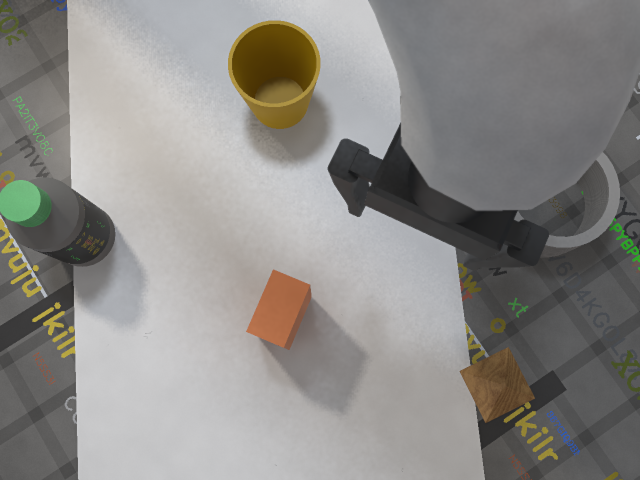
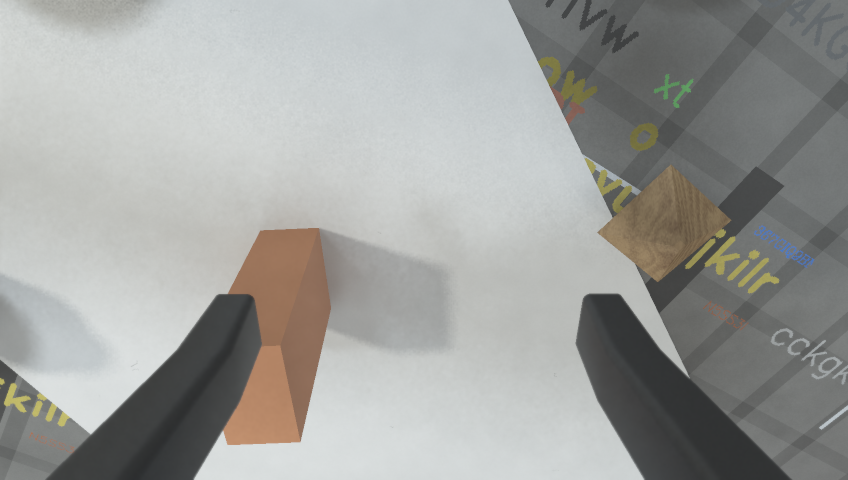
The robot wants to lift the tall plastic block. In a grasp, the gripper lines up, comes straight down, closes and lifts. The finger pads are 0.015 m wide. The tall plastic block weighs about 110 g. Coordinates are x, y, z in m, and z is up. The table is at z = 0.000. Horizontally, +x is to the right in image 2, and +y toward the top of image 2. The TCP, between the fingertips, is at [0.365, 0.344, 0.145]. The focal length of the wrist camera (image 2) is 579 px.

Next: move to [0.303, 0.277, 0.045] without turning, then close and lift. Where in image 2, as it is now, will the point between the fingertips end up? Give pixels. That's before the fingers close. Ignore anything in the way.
[272, 307]

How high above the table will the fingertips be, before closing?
0.045 m

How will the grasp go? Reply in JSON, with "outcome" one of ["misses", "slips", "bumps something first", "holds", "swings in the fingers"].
{"outcome": "holds"}
